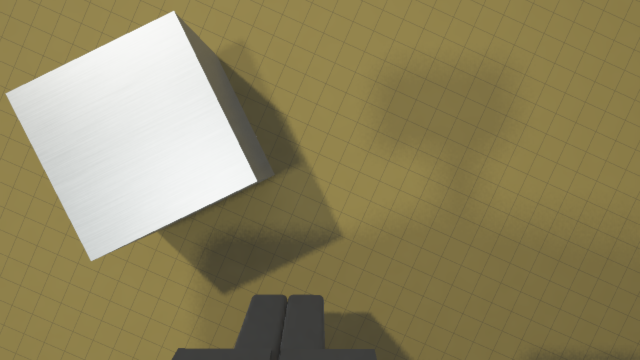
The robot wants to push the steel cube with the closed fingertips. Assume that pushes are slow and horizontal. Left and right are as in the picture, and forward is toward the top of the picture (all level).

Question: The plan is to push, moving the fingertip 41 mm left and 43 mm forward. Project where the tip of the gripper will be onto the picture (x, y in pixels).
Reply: (155, 186)

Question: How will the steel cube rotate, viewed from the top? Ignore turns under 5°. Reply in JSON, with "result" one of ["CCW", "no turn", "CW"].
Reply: {"result": "CW"}
